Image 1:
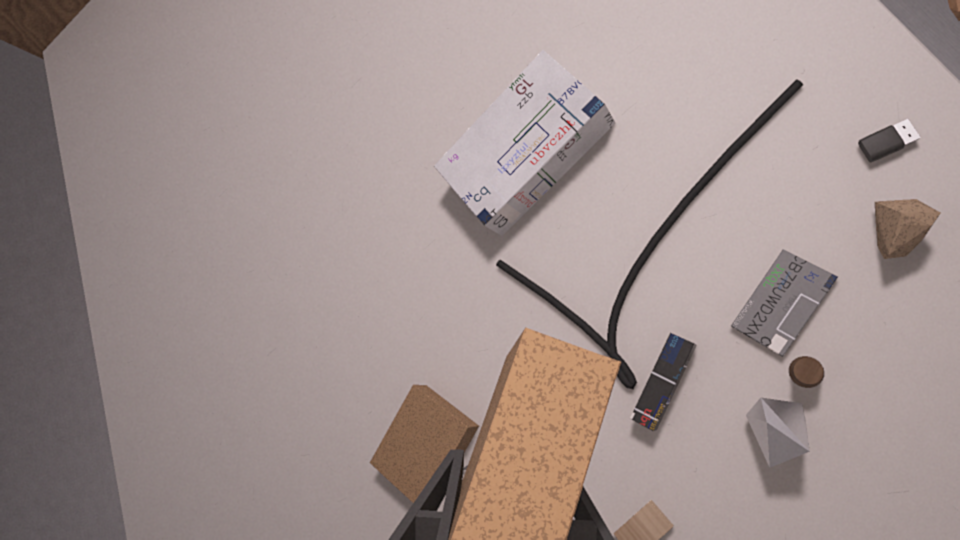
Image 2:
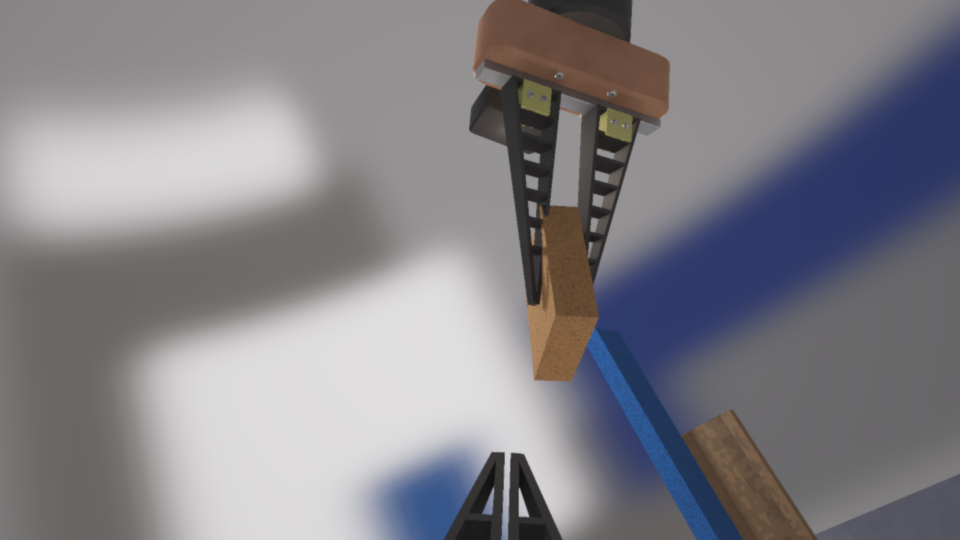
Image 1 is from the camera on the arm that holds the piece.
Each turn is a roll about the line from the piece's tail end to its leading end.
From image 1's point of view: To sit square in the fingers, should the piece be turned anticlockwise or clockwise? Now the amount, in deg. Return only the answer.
anticlockwise, 17°

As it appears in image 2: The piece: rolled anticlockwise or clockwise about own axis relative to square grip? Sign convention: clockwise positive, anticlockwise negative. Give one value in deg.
-17

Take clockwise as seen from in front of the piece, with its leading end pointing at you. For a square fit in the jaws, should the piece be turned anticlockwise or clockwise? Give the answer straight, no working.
clockwise
